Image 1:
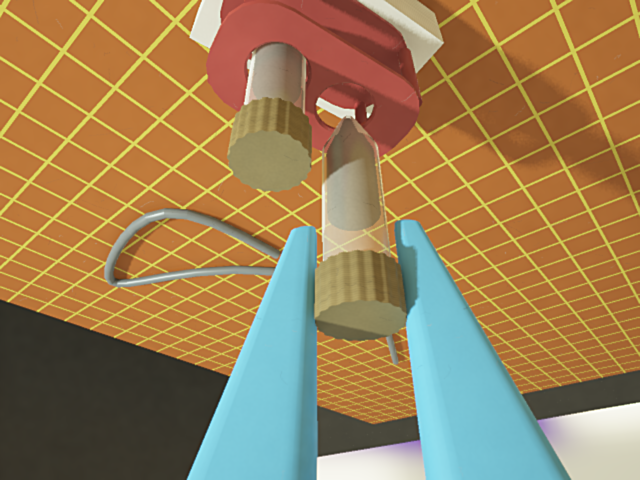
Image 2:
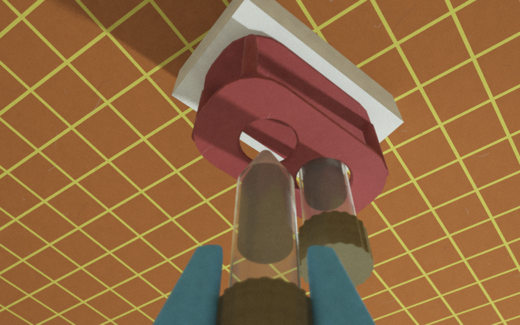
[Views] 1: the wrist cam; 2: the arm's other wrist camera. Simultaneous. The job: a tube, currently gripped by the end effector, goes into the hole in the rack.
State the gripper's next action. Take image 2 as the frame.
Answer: Move the tube 0.8 mm to the right. Then guide it straight in.
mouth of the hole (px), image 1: [344, 109]
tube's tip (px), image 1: [348, 120]
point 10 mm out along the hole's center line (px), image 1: [346, 129]
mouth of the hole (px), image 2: [268, 144]
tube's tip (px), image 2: [265, 155]
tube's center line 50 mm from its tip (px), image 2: [264, 278]
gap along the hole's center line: 6.1 mm
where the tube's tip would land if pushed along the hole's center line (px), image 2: [265, 144]
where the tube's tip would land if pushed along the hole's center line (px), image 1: [347, 109]
